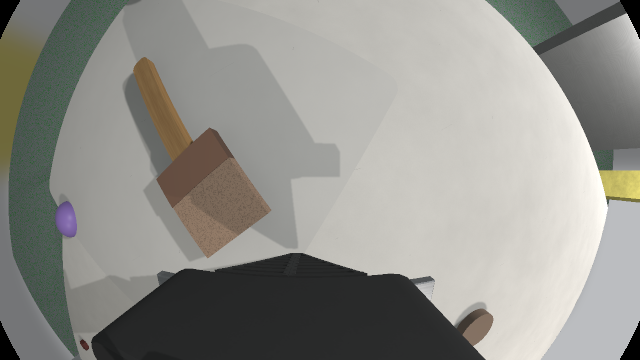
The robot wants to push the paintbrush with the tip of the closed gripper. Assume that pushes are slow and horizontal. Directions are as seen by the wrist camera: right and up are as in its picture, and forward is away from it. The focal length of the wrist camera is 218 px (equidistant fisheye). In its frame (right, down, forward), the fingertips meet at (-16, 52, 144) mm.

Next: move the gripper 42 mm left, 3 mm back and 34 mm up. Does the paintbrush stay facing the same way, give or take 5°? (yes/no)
yes
